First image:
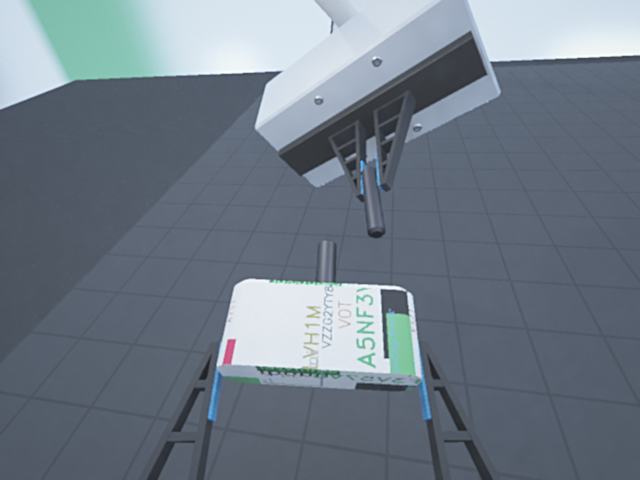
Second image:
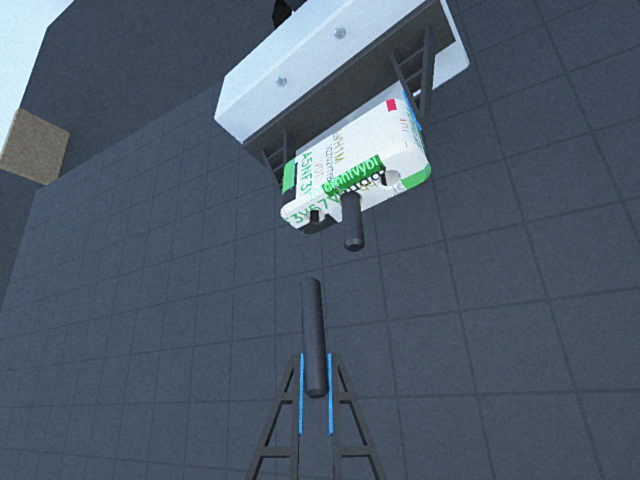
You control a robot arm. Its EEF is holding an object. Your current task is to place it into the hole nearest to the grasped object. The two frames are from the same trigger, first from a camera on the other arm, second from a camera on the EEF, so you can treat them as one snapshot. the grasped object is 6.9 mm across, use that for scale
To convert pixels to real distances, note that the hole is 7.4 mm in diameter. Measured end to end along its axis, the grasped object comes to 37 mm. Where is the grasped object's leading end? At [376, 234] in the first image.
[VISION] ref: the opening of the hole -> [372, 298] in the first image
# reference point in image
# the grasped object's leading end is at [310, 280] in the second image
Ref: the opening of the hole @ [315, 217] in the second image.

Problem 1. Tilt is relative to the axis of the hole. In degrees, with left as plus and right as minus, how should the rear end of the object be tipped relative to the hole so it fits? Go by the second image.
+4°

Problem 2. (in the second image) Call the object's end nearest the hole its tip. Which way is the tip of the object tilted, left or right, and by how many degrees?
Left, 4 degrees

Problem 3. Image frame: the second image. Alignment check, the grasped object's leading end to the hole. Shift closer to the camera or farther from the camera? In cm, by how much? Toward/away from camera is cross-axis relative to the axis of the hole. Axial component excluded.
0.21 cm closer

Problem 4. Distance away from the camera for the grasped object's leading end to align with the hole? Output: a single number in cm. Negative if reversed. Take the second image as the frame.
-0.21

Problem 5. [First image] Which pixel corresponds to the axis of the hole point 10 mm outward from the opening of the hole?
[371, 272]

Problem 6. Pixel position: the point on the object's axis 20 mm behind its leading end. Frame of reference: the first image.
[372, 197]

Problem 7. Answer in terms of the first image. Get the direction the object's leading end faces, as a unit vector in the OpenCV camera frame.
[0.00, 0.79, -0.62]

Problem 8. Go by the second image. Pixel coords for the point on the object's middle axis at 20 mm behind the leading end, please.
[313, 337]

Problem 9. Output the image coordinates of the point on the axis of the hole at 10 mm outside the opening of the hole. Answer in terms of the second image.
[315, 237]

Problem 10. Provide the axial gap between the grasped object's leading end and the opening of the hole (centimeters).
2.69

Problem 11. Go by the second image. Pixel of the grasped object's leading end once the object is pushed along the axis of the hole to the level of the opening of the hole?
[310, 220]

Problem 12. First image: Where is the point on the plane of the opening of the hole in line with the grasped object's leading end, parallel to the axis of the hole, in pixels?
[380, 299]

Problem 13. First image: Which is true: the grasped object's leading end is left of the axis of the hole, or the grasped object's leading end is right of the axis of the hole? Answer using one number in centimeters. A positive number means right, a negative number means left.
0.26

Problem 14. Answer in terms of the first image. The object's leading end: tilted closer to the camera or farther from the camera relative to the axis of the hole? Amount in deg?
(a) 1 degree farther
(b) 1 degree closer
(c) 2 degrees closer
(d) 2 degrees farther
c

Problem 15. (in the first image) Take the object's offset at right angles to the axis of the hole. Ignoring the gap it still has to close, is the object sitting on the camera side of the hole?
No

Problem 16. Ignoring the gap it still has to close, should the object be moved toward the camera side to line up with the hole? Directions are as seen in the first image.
Yes
